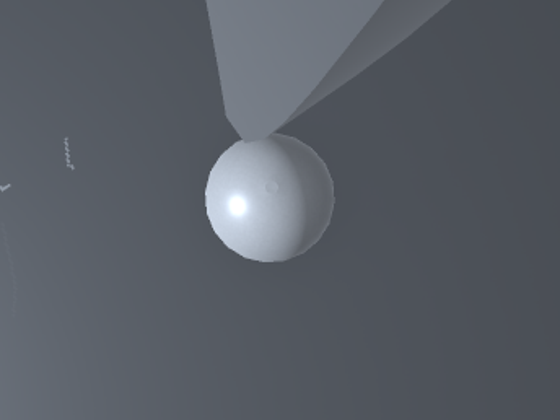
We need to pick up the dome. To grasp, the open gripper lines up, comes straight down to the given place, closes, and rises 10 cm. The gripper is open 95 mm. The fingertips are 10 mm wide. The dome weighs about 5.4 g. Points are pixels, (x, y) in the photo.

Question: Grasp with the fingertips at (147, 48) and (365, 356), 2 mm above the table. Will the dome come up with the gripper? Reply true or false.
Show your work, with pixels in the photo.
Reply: Way in: clear.
The fingers overlap it by 14 mm from their tips.
Width at the pads: 31 mm
Once gripped, the pads press on it about 15° from head-on.
Weight: about 5.4 g
Center of mass: (270, 194), 4 mm horizontally from the middle of where it's gripped
The pads can hold that.
Answer: true
